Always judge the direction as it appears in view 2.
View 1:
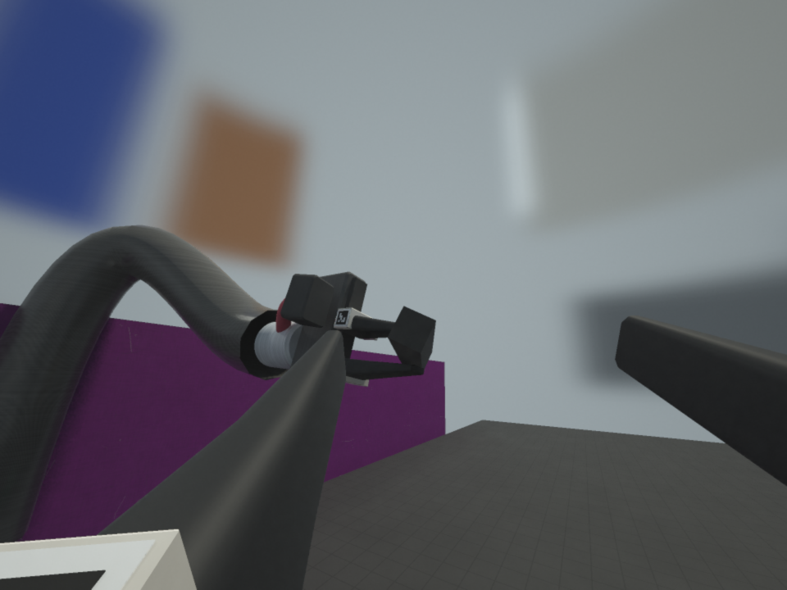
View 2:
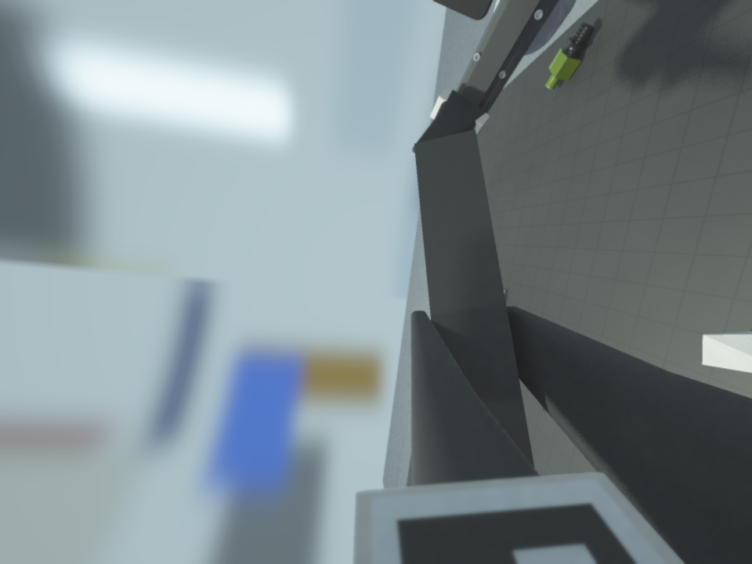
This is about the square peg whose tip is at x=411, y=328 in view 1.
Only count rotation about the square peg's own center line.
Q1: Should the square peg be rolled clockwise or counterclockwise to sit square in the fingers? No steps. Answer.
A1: Clockwise
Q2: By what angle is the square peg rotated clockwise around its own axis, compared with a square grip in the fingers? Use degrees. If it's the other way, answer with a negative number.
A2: -17
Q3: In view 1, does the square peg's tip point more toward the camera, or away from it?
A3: Toward
